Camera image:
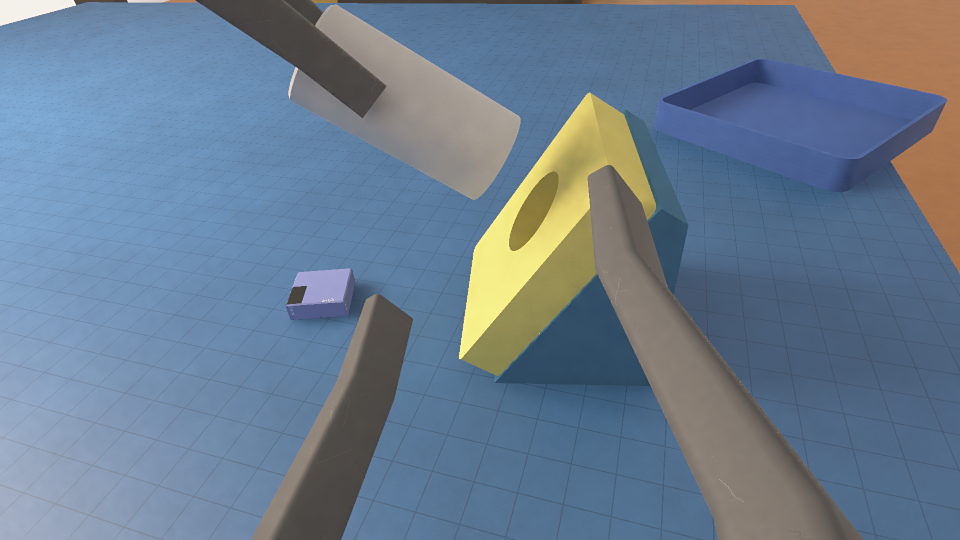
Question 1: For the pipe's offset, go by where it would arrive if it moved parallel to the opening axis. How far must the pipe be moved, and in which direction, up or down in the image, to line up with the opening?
11 mm down

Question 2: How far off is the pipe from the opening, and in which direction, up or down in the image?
11 mm up

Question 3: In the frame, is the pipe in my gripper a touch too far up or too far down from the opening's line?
up

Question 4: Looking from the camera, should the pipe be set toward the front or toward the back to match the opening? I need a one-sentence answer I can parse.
It should be set toward the back.

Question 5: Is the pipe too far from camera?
No
